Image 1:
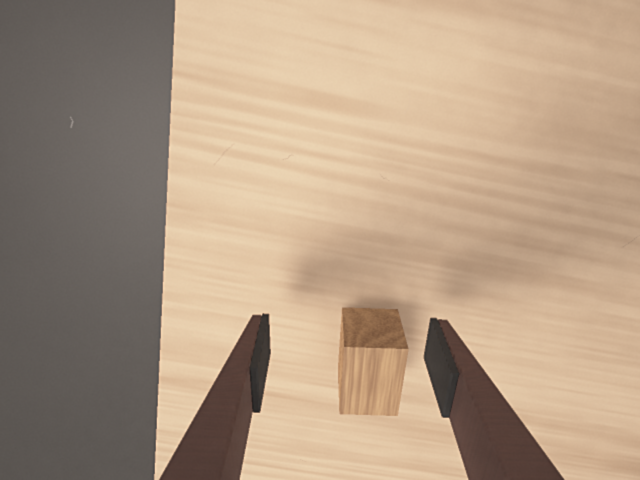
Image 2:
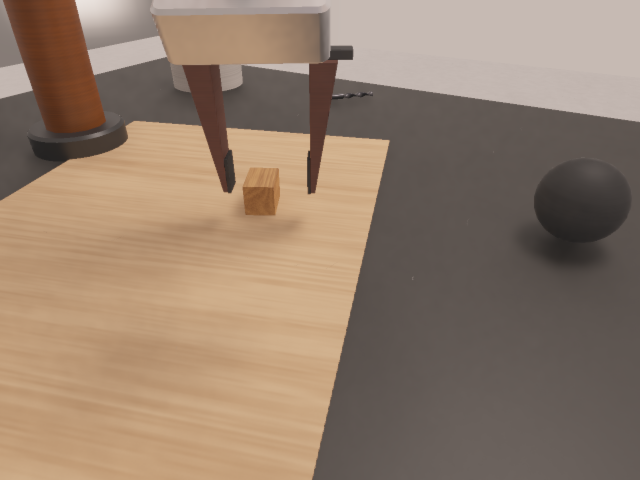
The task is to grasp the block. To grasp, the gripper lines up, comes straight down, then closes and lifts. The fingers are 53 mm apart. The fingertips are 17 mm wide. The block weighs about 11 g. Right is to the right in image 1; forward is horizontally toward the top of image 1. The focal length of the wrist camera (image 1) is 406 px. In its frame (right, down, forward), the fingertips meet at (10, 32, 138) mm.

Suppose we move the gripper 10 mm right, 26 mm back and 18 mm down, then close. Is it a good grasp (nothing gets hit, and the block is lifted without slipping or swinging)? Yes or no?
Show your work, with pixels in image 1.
Open fingertips: (303, 356) and (434, 359)
Their height above the table: 9 mm
Way in: clear.
The fingers overlap it by 15 mm from their tips.
Width at the pads: 22 mm
Once gripped, the pads press on it head-on.
Weight: about 11 g
Center of mass: (369, 360), 1 mm horizontally from the middle of where it's gripped
The pads can hold that.
Answer: Yes

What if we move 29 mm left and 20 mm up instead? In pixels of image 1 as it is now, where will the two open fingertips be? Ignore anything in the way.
(164, 377) and (343, 381)

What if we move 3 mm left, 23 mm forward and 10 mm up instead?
(252, 294) and (433, 299)
